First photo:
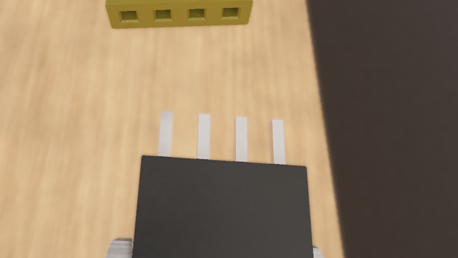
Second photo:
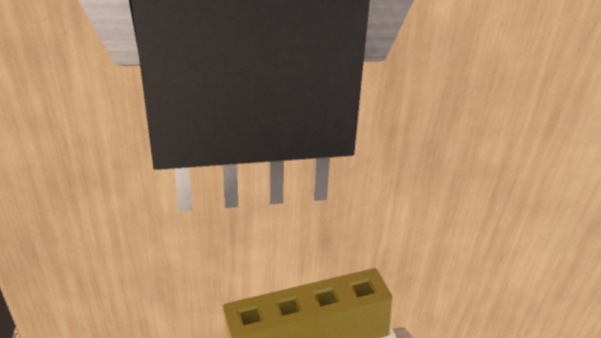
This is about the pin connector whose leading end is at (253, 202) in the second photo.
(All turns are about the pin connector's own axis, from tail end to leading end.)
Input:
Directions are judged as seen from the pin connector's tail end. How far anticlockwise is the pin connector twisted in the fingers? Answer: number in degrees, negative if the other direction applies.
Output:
6.9
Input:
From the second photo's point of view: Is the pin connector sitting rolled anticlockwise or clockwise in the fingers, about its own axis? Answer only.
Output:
Anticlockwise
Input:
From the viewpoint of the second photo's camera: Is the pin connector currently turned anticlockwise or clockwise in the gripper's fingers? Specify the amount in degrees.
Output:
6.9° anticlockwise
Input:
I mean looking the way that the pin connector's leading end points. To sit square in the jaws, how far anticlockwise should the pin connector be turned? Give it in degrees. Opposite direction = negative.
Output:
-6.9
